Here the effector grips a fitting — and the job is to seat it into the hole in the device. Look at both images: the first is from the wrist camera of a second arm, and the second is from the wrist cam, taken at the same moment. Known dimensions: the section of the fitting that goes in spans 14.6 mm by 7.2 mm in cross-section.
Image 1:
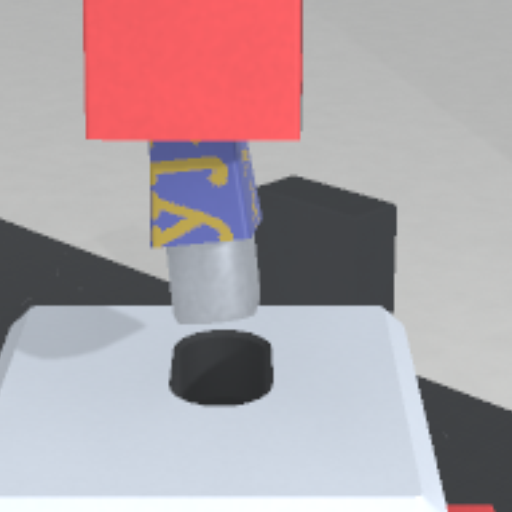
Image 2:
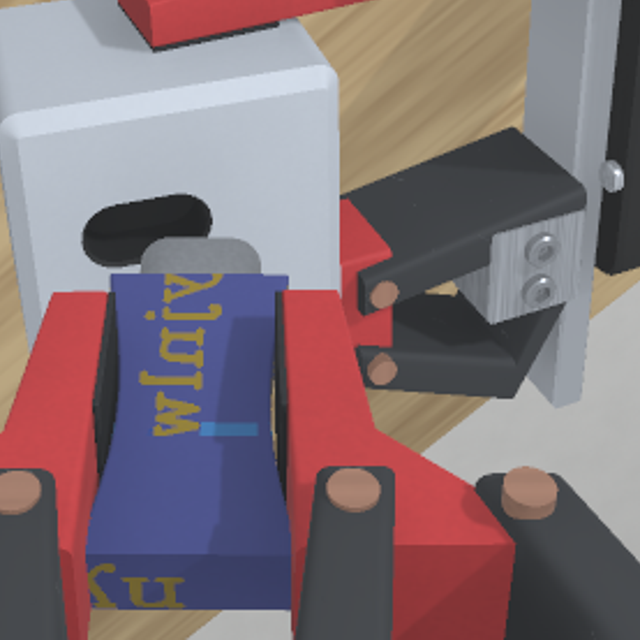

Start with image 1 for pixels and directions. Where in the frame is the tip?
(218, 311)
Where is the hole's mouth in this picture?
(221, 365)
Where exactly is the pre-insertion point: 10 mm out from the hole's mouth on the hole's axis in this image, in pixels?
(221, 266)
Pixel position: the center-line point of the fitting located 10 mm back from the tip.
(207, 199)
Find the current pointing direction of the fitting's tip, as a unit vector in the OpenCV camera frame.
[0.10, 0.99, 0.09]
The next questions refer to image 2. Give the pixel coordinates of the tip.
(201, 259)
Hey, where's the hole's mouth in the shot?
(147, 231)
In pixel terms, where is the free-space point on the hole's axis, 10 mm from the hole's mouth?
(163, 277)
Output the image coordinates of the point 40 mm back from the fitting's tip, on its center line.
(189, 542)
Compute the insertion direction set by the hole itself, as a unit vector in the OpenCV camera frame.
[-0.25, -0.43, 0.87]
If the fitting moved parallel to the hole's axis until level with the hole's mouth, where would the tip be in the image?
(187, 224)
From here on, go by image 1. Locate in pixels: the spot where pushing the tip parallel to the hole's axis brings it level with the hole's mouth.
(219, 390)
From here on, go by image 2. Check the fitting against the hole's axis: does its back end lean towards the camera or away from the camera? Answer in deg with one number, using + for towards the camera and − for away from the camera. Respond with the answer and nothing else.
-2.6
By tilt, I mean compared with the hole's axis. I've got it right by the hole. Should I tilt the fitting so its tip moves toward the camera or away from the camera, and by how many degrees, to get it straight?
Tip away from the camera, 2.6°
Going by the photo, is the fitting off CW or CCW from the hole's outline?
It's off 2.0° CW.
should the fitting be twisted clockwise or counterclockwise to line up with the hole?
counterclockwise
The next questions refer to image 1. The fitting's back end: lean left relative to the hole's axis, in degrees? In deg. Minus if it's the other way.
5.4
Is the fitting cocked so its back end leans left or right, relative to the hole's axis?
left
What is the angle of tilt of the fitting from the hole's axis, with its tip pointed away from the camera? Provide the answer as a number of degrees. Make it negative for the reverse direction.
-15.1
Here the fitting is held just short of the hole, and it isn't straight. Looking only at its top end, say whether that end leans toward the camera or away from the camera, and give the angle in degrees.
Away from the camera, 15.1°
